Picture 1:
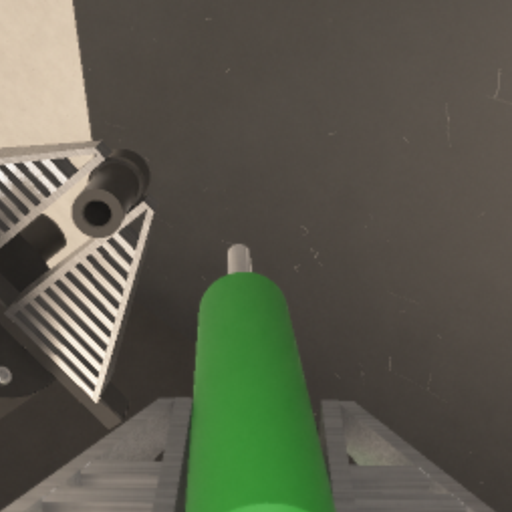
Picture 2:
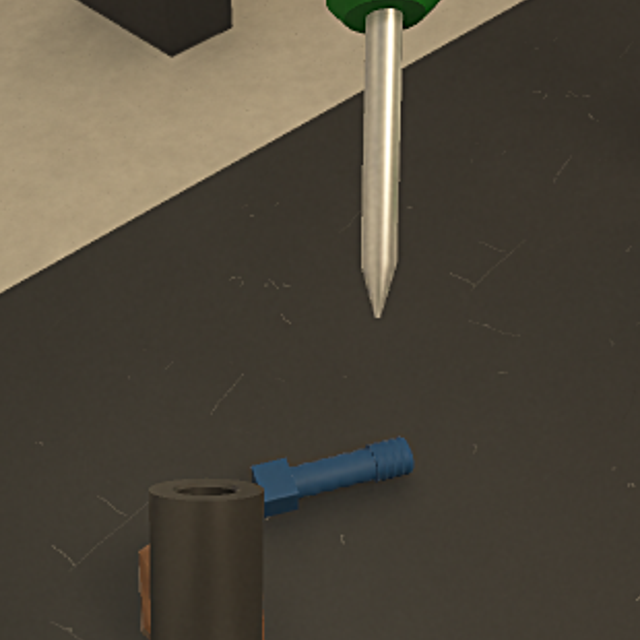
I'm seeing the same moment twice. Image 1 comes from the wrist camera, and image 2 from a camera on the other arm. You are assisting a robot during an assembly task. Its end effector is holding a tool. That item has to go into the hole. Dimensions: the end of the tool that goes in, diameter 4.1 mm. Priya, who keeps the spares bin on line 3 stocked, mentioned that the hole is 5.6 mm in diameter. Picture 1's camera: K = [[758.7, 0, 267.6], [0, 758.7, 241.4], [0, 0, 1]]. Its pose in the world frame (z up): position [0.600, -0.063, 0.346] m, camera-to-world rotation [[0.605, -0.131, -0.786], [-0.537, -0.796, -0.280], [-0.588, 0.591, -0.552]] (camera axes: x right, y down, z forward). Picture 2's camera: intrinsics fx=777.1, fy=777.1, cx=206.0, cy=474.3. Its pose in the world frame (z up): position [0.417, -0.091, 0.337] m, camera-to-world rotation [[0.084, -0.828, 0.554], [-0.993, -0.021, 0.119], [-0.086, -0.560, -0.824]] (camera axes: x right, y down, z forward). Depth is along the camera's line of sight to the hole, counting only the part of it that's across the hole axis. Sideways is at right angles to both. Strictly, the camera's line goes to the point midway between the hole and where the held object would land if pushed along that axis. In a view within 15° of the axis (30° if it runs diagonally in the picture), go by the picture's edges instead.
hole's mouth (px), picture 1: (97, 213)
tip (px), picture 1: (237, 245)
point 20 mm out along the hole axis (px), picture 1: (76, 244)
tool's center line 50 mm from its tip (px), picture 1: (247, 359)
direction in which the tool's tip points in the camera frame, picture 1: [-0.06, -0.28, 0.96]
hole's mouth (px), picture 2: (206, 488)
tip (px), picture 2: (377, 318)
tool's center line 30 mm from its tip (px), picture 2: (383, 43)
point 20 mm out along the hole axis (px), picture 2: (206, 265)
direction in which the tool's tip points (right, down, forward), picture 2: [0.00, 0.99, 0.12]
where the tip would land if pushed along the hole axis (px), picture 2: (372, 453)
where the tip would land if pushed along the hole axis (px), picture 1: (238, 220)
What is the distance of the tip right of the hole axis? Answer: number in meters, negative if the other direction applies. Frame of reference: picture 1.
0.0280
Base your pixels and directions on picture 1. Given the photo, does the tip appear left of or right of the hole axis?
right
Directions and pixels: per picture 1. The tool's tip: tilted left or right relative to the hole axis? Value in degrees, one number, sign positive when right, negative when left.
-1
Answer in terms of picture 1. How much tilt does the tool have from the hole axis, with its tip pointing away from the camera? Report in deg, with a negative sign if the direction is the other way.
3
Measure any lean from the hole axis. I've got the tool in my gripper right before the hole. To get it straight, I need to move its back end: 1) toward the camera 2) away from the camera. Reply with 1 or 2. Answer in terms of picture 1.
2
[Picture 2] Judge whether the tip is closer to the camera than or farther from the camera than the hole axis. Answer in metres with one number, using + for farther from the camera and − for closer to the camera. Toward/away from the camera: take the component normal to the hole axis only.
0.0238
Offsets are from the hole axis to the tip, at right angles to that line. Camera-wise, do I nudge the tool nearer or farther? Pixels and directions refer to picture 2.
nearer
